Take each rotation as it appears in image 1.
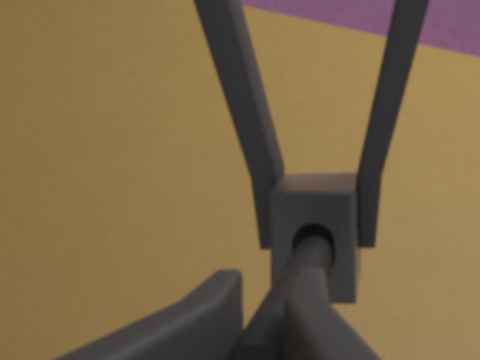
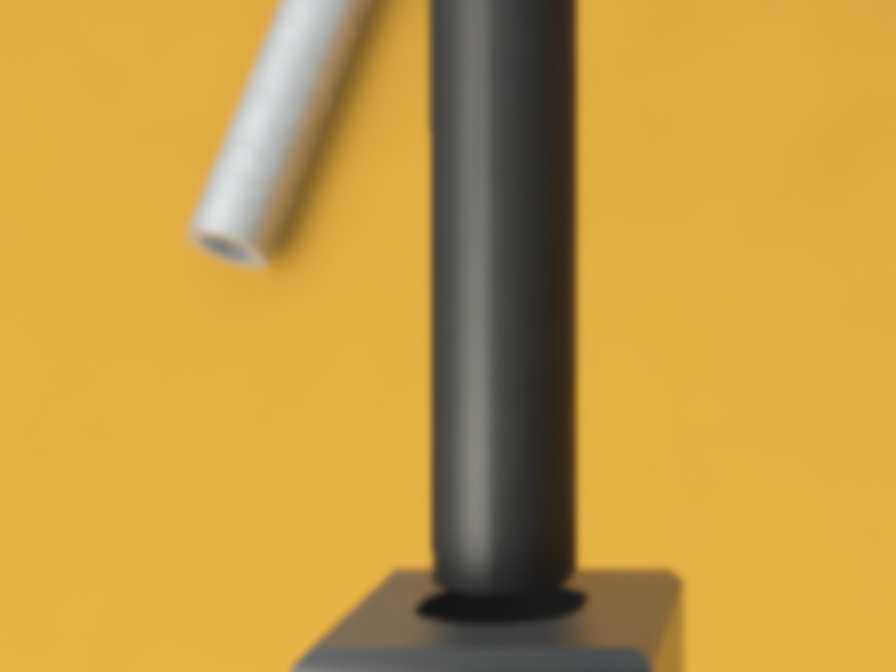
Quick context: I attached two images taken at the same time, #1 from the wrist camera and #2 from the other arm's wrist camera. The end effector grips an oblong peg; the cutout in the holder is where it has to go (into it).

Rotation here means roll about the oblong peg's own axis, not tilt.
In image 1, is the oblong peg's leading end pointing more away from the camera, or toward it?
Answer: away
